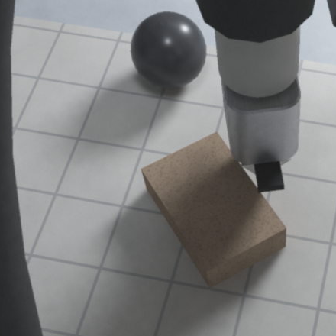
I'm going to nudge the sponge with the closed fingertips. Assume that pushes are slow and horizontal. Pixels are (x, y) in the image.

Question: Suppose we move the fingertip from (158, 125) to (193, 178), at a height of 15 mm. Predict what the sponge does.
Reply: It slides along with almost no turn.
